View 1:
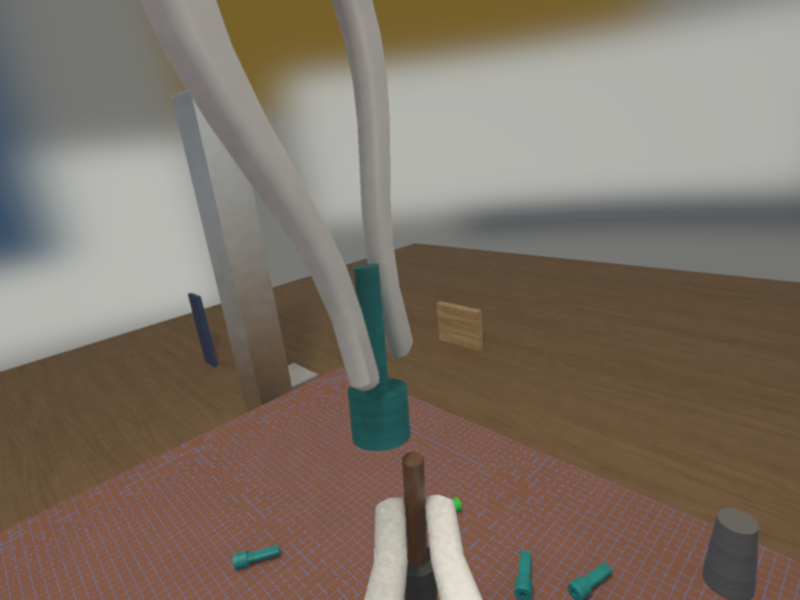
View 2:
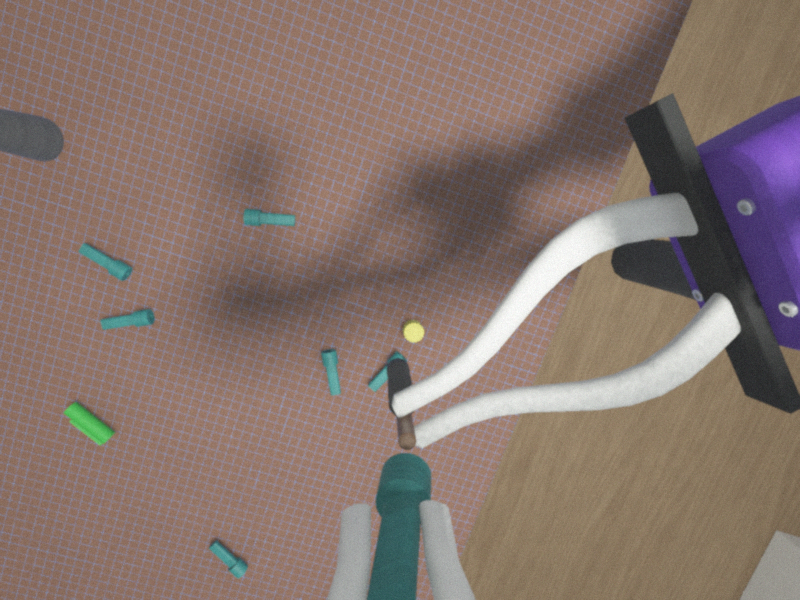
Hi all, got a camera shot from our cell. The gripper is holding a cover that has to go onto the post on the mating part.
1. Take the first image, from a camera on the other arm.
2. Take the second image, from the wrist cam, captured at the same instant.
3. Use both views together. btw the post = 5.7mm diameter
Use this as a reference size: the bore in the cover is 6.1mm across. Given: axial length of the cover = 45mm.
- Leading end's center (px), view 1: [381, 437]
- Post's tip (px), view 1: [412, 456]
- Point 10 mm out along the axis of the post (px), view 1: [411, 422]
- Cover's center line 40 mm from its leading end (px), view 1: [368, 285]
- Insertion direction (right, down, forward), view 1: [0.04, 0.95, 0.32]
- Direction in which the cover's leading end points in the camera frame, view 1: [0.08, 0.98, 0.17]
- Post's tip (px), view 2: [407, 442]
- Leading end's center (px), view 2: [406, 475]
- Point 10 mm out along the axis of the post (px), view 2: [409, 457]
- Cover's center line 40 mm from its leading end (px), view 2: [393, 581]
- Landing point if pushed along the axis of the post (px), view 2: [405, 470]
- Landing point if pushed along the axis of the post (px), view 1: [382, 446]

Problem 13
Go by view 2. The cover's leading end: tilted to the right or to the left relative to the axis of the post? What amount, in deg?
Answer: Right, 8°

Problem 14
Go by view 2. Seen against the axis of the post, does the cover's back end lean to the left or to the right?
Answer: Left

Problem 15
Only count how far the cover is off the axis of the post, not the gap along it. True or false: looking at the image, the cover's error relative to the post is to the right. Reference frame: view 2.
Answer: False

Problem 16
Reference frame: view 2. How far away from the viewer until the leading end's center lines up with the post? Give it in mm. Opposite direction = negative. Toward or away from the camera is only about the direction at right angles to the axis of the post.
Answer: -9.0

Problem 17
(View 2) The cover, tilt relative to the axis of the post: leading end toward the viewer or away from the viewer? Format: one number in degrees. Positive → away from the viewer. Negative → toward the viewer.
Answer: -5

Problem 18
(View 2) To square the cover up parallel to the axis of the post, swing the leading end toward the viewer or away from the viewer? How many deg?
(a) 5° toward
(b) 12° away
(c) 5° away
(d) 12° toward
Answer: c
